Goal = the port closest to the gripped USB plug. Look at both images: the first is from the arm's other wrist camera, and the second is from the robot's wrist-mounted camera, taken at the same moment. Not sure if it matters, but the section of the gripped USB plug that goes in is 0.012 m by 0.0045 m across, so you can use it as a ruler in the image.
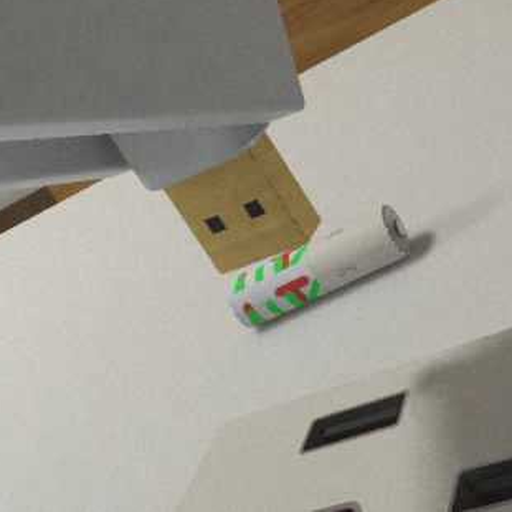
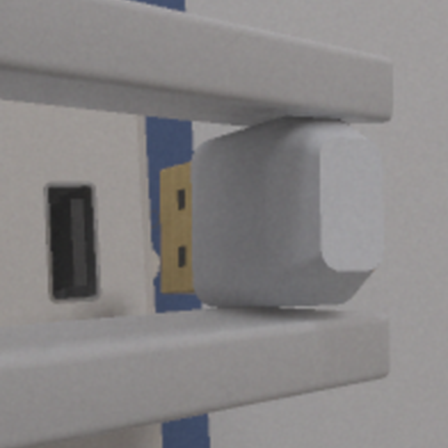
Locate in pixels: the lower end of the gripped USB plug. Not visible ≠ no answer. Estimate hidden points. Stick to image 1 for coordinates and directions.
(271, 248)
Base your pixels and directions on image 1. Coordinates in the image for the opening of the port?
(353, 422)
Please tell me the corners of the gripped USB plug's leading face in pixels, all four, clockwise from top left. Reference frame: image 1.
(236, 252), (323, 220), (309, 244), (220, 276)
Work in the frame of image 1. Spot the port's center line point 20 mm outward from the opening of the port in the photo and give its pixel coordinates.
(251, 276)
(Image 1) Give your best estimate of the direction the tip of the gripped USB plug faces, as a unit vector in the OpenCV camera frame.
[0.51, 0.83, 0.21]
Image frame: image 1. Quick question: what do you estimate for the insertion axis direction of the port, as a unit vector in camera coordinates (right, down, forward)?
[0.53, 0.82, 0.21]
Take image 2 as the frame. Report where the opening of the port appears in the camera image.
(72, 241)
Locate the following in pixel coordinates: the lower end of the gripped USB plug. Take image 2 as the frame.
(182, 231)
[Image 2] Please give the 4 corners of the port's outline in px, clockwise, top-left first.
(47, 186), (91, 185), (97, 296), (53, 299)
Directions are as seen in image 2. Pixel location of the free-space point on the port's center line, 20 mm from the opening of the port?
(134, 225)
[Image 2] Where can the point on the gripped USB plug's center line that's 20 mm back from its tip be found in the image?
(271, 217)
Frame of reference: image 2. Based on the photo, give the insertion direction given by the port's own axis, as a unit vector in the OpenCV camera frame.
[-0.58, 0.10, 0.81]
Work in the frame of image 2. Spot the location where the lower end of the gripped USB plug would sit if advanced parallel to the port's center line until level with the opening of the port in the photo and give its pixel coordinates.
(115, 246)
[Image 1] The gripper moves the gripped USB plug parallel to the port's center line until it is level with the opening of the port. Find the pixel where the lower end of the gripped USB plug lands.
(369, 391)
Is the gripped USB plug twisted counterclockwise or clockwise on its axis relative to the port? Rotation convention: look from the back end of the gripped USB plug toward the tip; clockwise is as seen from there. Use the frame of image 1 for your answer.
Clockwise
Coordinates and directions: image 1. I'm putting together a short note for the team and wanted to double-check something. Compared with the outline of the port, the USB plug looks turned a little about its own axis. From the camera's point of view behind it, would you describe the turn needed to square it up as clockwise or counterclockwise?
Counterclockwise
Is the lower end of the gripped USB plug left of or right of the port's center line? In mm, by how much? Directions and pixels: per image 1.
3.3 mm right
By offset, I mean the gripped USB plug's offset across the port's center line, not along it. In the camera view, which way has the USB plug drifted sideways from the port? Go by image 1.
To the right
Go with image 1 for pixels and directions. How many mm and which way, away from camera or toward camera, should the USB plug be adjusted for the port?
3.3 mm toward the camera.
